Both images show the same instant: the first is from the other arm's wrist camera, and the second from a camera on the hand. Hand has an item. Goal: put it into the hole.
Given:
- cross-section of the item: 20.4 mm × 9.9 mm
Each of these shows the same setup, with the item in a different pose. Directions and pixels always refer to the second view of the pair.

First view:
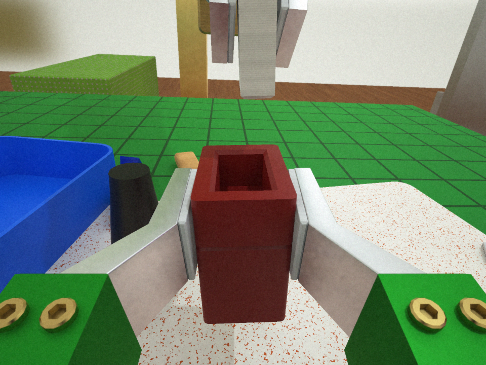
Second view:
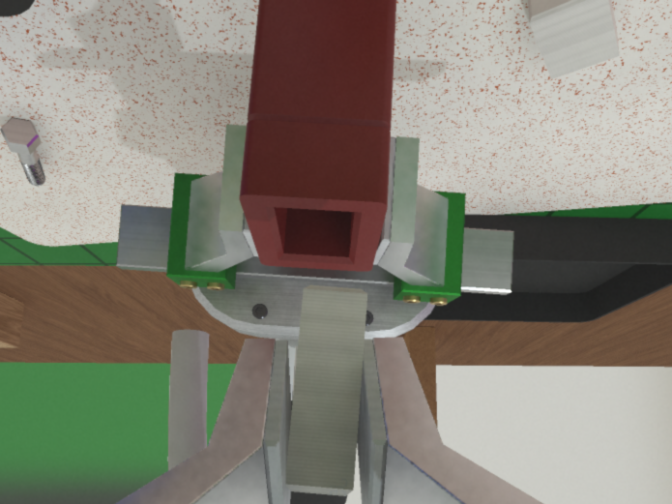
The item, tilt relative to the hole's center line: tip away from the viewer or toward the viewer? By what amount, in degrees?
0°
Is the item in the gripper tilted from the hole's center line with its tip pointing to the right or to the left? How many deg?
right, 1°
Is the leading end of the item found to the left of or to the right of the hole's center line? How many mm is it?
right, 4.6 mm
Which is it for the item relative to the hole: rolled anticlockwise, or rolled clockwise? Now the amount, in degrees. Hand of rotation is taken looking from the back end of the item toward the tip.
0°
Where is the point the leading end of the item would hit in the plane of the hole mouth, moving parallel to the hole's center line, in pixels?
(341, 203)
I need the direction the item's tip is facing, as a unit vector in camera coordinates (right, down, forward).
[0.08, -0.98, 0.19]

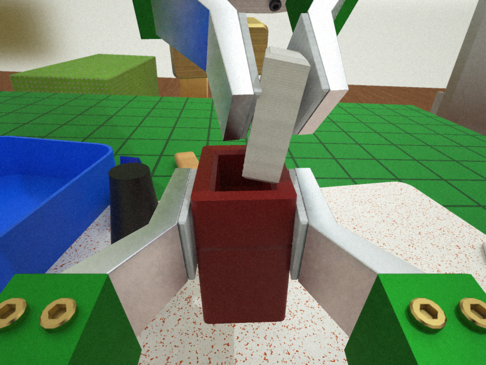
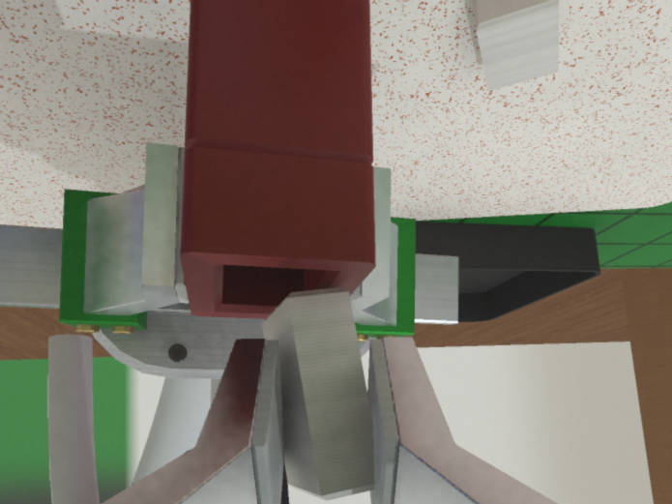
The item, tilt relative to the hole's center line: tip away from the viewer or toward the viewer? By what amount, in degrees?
toward, 3°
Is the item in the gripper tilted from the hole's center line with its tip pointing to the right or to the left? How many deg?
left, 10°
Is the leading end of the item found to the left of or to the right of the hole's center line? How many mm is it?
right, 5.2 mm
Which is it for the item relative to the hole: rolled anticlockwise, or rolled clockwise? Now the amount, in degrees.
clockwise, 6°
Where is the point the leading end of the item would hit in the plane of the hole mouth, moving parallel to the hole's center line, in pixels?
(300, 297)
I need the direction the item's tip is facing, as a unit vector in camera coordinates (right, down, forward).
[-0.17, -0.98, 0.10]

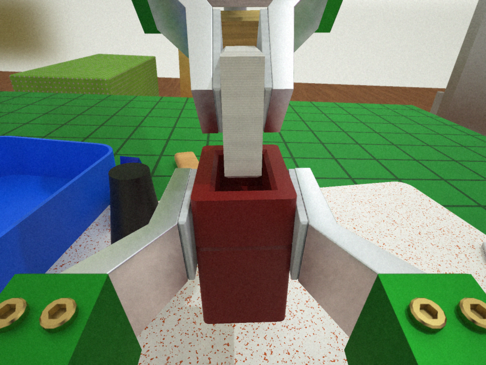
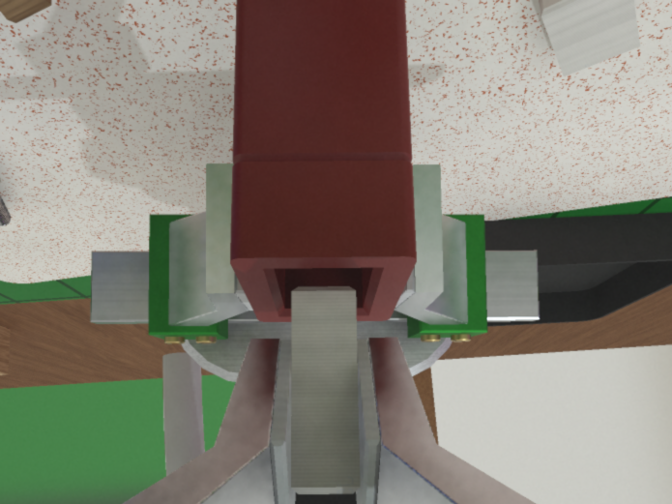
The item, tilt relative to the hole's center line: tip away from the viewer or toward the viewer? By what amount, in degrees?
0°
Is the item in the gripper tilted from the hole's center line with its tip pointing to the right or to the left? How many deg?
0°
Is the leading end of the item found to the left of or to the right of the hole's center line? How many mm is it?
0.0 mm
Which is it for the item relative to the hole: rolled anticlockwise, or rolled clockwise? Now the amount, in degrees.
0°
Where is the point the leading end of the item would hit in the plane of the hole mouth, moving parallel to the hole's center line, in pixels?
(323, 295)
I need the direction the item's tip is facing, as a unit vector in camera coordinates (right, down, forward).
[-0.01, -0.98, 0.19]

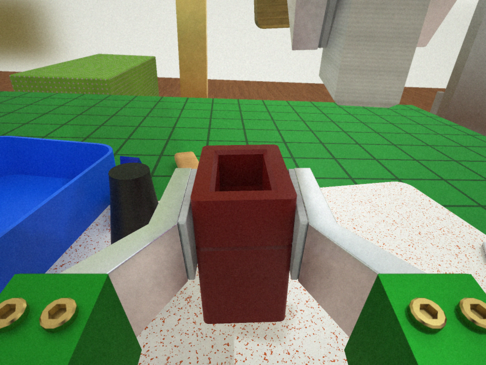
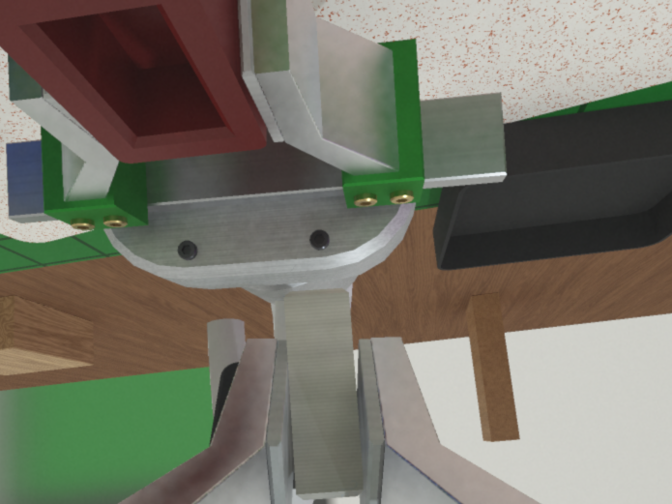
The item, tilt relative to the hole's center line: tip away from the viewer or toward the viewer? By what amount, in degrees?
toward, 2°
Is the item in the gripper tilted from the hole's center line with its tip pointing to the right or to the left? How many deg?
left, 2°
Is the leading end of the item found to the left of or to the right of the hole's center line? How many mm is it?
right, 25.8 mm
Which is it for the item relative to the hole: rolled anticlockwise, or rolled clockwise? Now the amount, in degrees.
clockwise, 8°
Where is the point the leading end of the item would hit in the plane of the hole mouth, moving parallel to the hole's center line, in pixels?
(311, 158)
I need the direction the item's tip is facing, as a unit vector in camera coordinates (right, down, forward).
[-0.07, -0.99, 0.13]
